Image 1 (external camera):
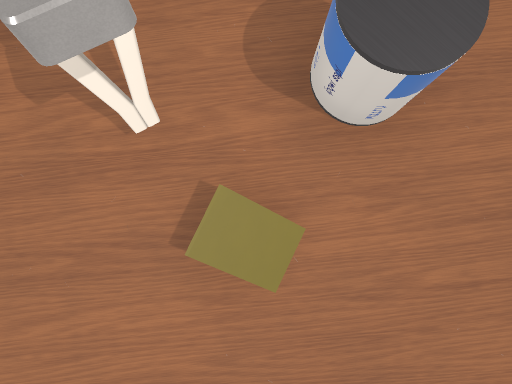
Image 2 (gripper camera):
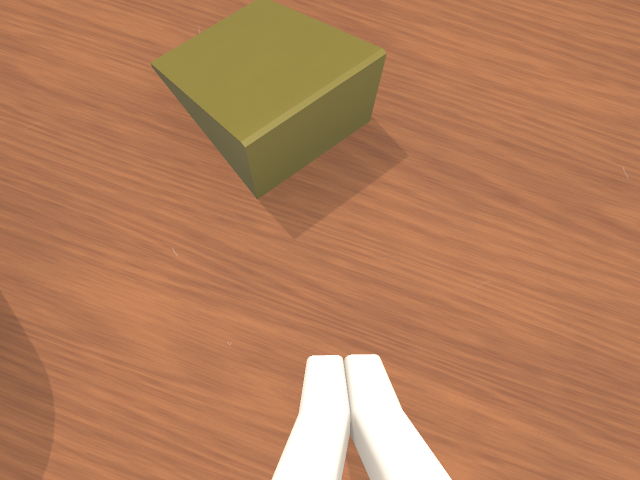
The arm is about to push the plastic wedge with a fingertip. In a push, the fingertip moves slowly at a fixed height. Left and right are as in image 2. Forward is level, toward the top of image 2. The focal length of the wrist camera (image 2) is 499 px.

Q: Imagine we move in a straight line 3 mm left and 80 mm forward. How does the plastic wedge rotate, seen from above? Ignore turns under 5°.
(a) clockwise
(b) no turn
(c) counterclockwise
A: c
